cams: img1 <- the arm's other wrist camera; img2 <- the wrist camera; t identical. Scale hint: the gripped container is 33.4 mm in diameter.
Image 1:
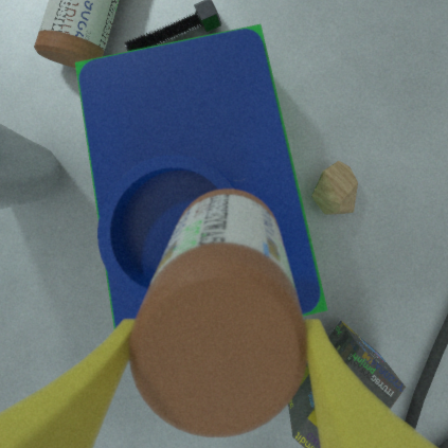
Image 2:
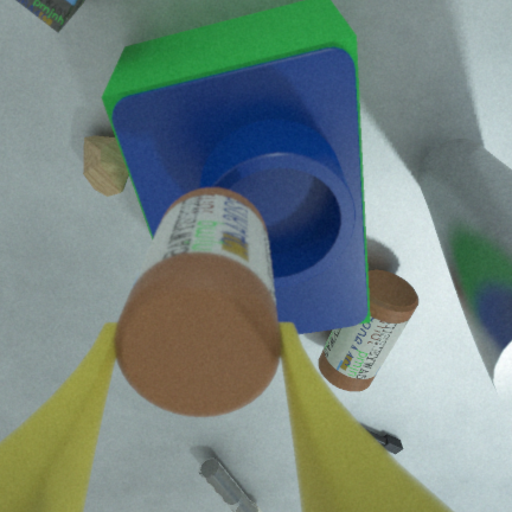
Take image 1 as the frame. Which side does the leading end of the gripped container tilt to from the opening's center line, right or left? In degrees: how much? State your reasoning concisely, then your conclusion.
Leading end at (227, 238)
50 mm back along its center line: (222, 312)
If it were straight, that would be at (212, 255)
The difference has a component of 9.6 px right
At about 4.57 px/mm, that's 9.6 / 4.57 = 2.1 mm
Its rear end leans asin(2.1 / 50) = 2° that way, so its leading end points left
So: left, 2°
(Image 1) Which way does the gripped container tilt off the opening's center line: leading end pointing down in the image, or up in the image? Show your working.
Leading end at (227, 238)
50 mm back along its center line: (222, 312)
If it were straight, that would be at (212, 255)
The difference has a component of 58.2 px down in the image
At about 4.83 px/mm, that's 58.2 / 4.83 = 12.0 mm
Its rear end leans asin(12.0 / 50) = 14° that way, so its leading end points up in the image
So: up
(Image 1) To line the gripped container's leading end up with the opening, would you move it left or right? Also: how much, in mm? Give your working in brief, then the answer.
Leading end at (227, 238), opening at (170, 228)
Gap along the axis ≈ 10.9 mm
Pushed straight in, it lands at (229, 236)
Its miss has a component of 59.2 px right
Scale that way ≈ 2.9 px/mm
Offset = 59.2 / 2.9 = 20.4 mm
So: left, 20.4 mm
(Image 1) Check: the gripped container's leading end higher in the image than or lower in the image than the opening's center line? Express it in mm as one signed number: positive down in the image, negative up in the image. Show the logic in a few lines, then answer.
Leading end at (227, 238), opening at (170, 228)
Gap along the axis ≈ 10.9 mm
Pushed straight in, it lands at (229, 236)
Its miss has a component of 8.0 px down in the image
Scale that way ≈ 3.0 px/mm
Offset = 8.0 / 3.0 = 2.7 mm
So: 2.7
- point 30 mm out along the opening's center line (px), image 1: (151, 234)
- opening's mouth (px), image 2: (275, 227)
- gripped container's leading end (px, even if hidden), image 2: (212, 239)
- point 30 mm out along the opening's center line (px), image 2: (284, 284)
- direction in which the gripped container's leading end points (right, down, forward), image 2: [0.07, -0.45, 0.89]
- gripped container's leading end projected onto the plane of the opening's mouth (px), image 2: (213, 220)
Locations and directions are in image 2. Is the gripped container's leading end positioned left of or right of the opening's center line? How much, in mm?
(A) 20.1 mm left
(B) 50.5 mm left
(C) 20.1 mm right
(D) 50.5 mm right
A
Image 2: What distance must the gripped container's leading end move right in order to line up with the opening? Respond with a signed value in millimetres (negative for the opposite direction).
20.1
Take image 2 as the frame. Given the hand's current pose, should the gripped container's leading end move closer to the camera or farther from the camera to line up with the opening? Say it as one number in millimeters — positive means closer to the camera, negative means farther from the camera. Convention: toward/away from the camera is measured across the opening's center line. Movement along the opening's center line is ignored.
-4.6
